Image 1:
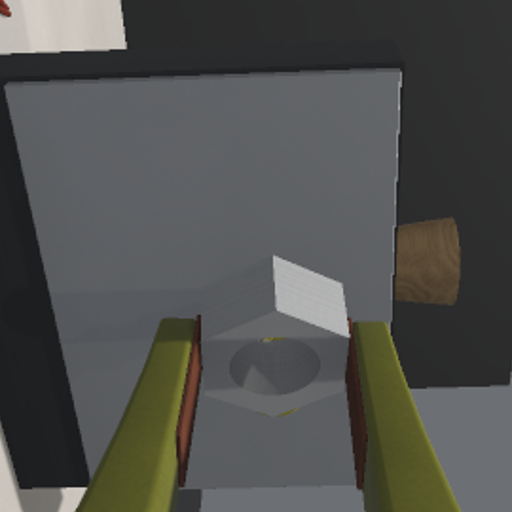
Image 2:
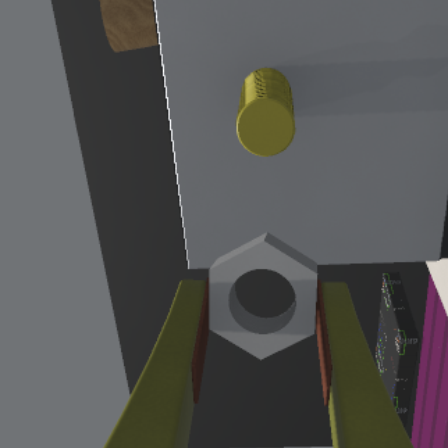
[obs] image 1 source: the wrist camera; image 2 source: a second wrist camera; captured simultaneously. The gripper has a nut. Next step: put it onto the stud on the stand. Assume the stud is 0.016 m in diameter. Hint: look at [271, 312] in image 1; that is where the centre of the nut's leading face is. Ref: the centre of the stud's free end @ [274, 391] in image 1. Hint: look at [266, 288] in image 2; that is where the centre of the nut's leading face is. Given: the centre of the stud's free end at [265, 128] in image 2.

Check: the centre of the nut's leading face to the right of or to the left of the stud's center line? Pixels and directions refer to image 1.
Left
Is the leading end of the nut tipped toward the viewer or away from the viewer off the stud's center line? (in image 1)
Toward
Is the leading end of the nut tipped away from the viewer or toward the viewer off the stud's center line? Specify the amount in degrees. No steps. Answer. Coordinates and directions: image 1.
Toward, 17 degrees
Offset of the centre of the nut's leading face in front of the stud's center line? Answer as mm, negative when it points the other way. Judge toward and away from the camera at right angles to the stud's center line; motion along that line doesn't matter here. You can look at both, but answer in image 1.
+34.9
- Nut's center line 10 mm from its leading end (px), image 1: [273, 352]
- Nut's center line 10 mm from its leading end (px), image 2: [263, 298]
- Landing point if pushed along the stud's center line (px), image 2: [266, 247]
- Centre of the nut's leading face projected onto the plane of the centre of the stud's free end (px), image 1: [272, 257]
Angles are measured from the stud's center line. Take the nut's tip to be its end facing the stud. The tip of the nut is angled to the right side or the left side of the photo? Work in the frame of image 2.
It is angled to the right side.
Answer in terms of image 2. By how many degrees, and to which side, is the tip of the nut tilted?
4° to the right
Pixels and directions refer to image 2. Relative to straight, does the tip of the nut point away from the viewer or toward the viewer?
away
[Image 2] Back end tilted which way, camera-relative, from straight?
Toward the camera.
